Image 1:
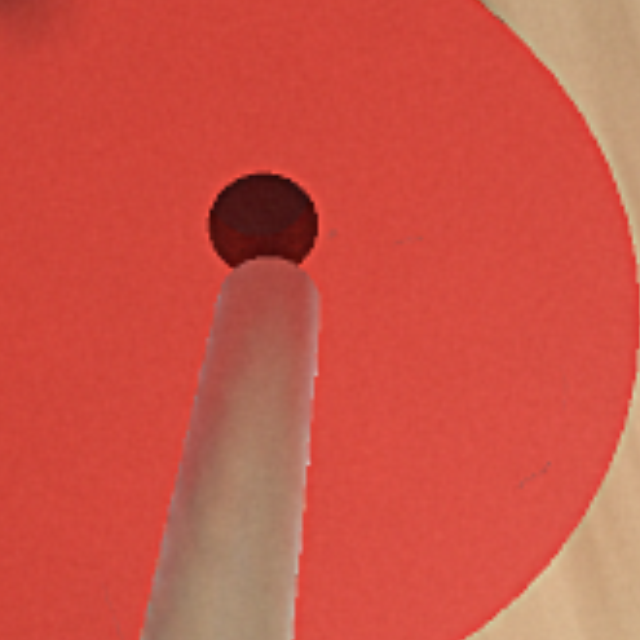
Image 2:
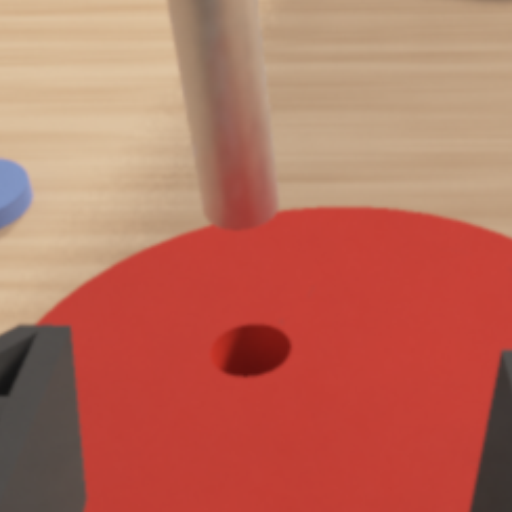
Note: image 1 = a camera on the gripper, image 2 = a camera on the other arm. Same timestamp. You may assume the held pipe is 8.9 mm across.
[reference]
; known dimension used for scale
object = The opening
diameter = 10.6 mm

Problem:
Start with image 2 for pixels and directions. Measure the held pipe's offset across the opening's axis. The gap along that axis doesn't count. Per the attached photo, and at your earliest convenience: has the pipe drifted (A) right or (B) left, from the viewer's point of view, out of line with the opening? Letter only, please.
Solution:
A
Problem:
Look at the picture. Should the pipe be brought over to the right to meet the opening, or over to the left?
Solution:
left
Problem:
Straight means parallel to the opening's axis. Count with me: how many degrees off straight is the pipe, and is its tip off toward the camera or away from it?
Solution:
6 degrees, away from the camera.
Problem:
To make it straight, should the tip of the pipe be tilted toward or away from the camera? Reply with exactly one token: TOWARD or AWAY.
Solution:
TOWARD
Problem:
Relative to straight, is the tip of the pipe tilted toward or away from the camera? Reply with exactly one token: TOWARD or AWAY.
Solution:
AWAY
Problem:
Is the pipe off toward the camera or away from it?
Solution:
toward
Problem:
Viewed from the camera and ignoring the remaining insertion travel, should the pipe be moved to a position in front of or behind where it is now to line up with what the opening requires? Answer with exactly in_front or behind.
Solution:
behind
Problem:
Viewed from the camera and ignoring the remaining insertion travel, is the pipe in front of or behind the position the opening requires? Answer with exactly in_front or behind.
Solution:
in_front
